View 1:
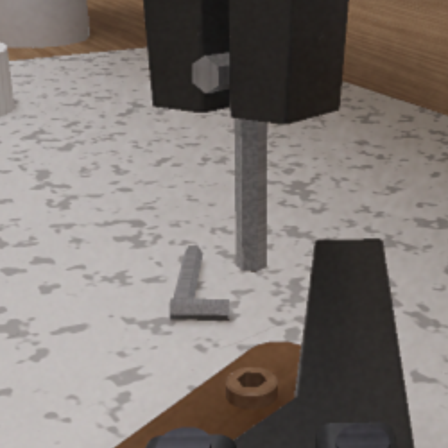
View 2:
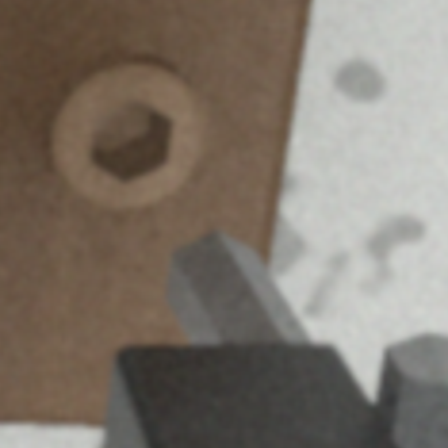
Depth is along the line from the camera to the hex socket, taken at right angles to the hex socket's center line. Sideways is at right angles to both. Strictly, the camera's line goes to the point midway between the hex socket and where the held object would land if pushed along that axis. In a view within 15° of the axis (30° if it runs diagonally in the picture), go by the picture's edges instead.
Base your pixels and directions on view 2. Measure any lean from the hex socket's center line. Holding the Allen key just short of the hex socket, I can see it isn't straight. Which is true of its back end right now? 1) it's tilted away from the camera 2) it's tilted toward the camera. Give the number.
1
